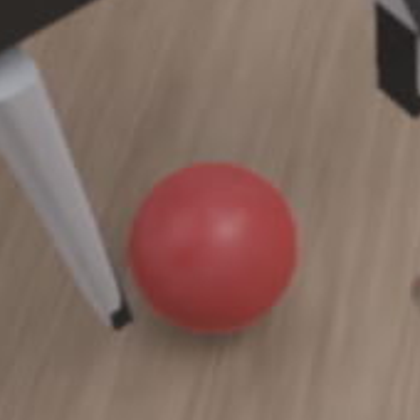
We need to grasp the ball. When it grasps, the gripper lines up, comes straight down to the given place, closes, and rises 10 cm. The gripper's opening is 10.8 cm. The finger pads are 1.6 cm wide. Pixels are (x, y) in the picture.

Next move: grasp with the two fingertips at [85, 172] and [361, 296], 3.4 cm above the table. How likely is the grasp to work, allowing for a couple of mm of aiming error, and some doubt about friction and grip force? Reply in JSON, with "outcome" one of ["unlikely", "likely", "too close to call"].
{"outcome": "likely"}
